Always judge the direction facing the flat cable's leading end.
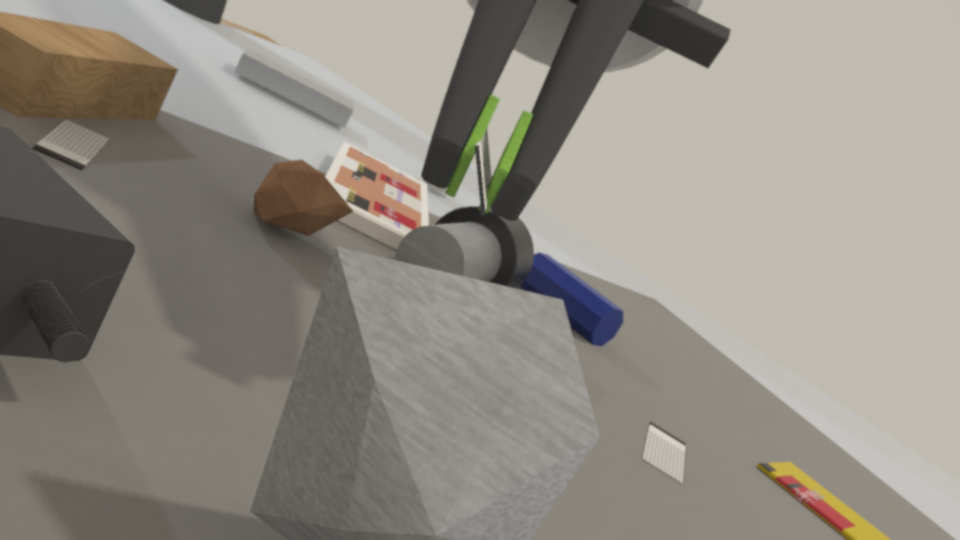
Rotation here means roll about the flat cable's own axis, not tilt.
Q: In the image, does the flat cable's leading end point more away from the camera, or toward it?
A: Toward
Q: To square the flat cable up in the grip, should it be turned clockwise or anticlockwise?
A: Clockwise
